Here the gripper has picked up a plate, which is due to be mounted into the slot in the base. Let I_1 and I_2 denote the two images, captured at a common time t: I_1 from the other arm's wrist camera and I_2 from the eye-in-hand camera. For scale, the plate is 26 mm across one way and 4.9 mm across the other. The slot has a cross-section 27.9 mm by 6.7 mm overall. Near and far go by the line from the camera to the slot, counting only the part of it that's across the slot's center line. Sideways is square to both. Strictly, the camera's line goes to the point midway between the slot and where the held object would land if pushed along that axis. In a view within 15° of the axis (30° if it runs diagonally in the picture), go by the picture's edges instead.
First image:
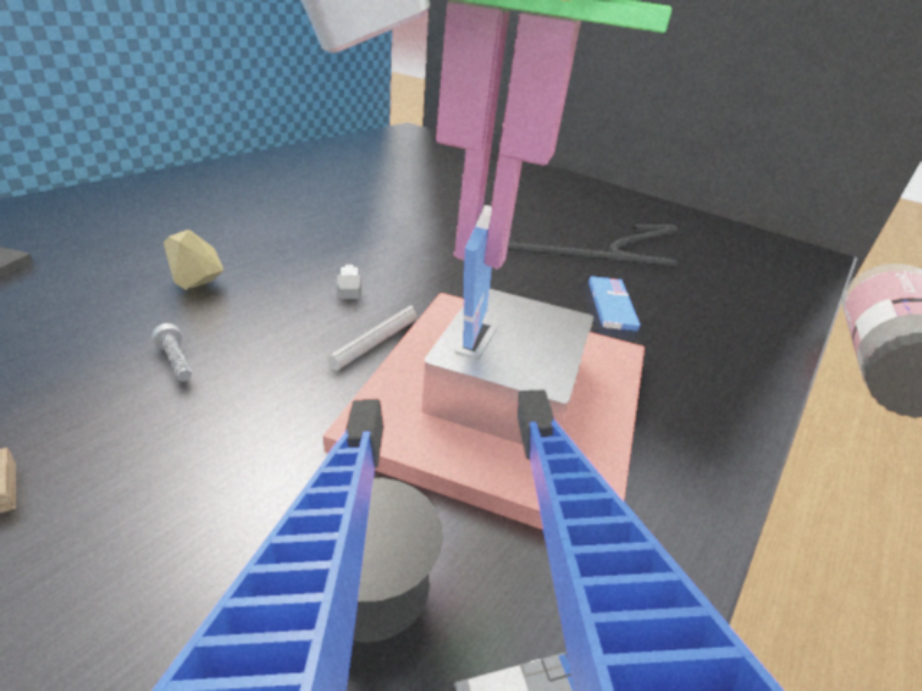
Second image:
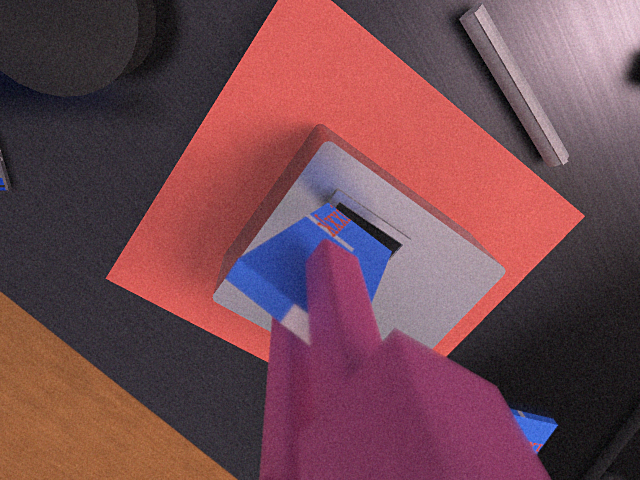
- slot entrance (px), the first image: (477, 336)
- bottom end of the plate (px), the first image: (475, 327)
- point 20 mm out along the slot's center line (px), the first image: (481, 303)
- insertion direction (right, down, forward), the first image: [-0.10, 0.82, 0.57]
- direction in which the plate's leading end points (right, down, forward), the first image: [-0.01, 0.56, 0.83]
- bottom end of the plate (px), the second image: (355, 232)
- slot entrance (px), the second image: (365, 231)
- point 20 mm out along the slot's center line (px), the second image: (376, 257)
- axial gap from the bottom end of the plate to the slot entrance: 9.0 mm
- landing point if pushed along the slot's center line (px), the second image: (351, 222)
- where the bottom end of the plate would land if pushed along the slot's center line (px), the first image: (473, 342)

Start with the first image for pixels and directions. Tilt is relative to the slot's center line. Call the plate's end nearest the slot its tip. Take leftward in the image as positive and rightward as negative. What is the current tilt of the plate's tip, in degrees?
-2°

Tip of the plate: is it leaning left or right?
Right.

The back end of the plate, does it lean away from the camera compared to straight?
No

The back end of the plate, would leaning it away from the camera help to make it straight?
Yes

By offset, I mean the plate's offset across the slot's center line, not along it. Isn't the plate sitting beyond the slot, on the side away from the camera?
No

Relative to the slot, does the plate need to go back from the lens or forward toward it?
Back from the lens, 6.1 mm.

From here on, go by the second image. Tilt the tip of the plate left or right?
Left

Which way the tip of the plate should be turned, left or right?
It should be turned to the left.
